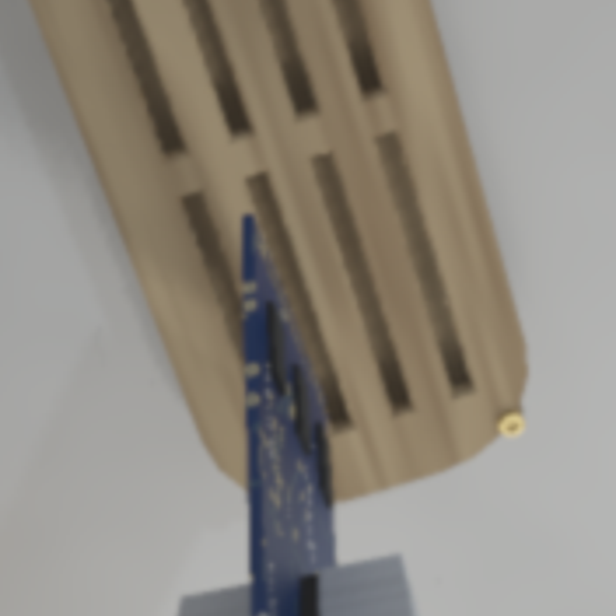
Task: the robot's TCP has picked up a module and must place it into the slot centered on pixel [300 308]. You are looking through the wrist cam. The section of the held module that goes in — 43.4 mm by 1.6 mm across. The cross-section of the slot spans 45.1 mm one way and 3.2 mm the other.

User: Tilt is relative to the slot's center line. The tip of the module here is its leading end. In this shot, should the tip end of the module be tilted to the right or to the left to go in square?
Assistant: It should be tilted to the left.
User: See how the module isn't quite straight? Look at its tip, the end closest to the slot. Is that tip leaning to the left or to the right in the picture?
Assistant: Right
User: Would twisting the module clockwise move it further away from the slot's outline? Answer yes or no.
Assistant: Yes
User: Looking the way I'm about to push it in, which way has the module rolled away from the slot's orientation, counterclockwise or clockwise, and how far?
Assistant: Clockwise, 2°.
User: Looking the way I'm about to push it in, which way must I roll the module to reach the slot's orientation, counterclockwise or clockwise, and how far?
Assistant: Counterclockwise, 2°.
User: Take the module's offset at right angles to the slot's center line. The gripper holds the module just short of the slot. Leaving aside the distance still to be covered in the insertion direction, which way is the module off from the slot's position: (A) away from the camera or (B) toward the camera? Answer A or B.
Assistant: B
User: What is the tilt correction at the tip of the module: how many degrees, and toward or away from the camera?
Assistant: 23° away from the camera
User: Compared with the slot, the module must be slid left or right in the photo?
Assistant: Right
